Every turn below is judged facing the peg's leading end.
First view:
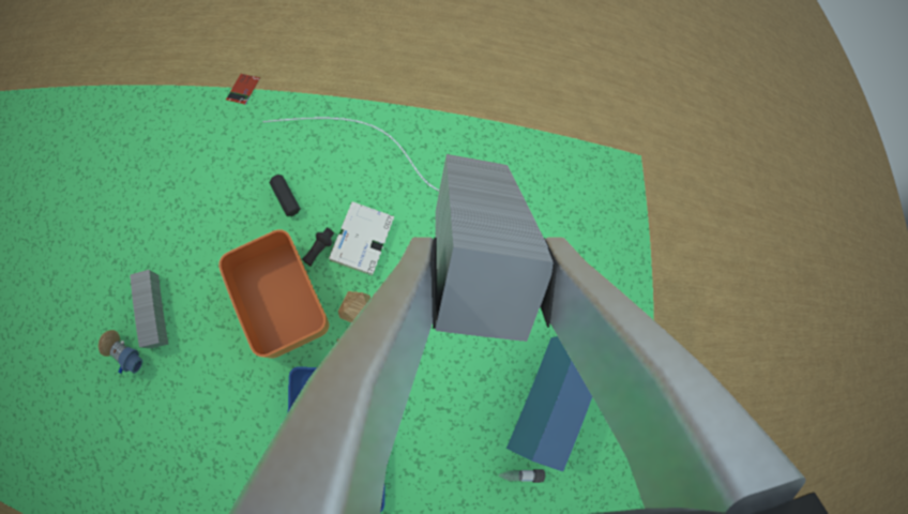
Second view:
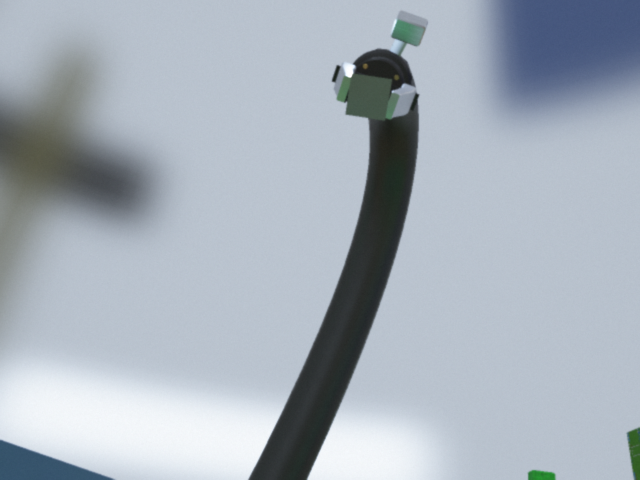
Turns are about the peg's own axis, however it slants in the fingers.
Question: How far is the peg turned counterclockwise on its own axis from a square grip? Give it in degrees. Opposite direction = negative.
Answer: 11
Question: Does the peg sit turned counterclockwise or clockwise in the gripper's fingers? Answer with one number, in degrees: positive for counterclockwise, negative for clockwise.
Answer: 11
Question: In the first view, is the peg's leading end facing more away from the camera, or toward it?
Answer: Away
